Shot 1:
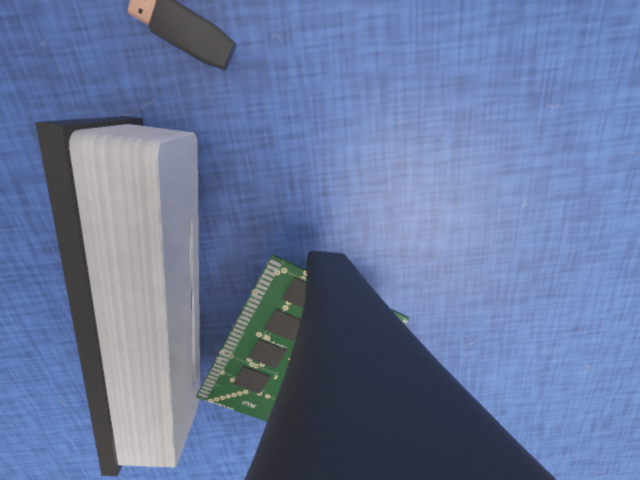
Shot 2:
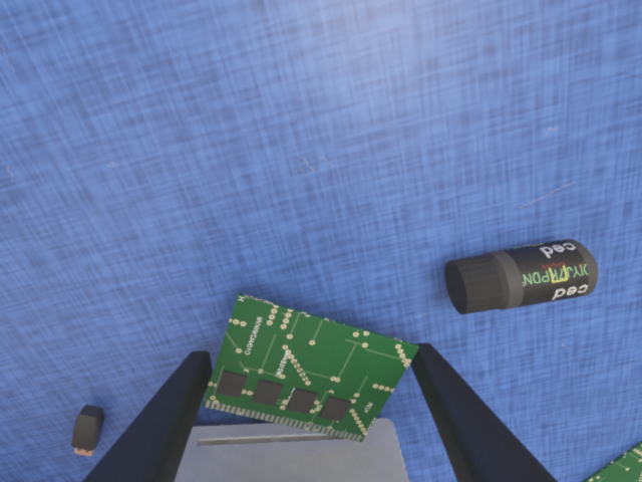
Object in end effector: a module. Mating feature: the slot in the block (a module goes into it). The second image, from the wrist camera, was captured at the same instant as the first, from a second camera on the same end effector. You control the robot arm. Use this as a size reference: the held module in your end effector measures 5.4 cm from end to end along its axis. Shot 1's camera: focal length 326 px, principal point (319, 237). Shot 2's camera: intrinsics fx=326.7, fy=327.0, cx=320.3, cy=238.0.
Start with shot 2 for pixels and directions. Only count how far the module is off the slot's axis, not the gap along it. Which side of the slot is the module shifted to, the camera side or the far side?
The camera side, 5 mm.
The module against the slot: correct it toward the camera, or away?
away
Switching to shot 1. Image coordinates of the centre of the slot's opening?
(192, 311)
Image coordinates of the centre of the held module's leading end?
(230, 331)
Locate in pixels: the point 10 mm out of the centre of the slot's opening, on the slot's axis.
(221, 313)
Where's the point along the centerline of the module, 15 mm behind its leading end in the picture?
(268, 346)
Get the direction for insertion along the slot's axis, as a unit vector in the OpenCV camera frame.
[-0.99, -0.10, -0.09]
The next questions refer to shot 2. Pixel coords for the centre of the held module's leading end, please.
(285, 423)
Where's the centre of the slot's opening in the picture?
(277, 438)
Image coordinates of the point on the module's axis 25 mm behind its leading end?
(305, 379)
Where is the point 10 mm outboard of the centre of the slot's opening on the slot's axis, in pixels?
(276, 422)
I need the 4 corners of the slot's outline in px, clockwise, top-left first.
(200, 439), (353, 432), (354, 437), (199, 444)
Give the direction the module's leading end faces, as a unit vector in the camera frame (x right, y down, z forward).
[-0.35, 0.87, 0.35]
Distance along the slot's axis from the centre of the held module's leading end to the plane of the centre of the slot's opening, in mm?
14 mm
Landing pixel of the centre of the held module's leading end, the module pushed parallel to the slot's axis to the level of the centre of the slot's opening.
(286, 447)
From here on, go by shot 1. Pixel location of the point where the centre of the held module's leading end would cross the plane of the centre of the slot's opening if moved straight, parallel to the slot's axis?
(189, 328)
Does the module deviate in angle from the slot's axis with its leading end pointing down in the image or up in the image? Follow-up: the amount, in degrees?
17° up
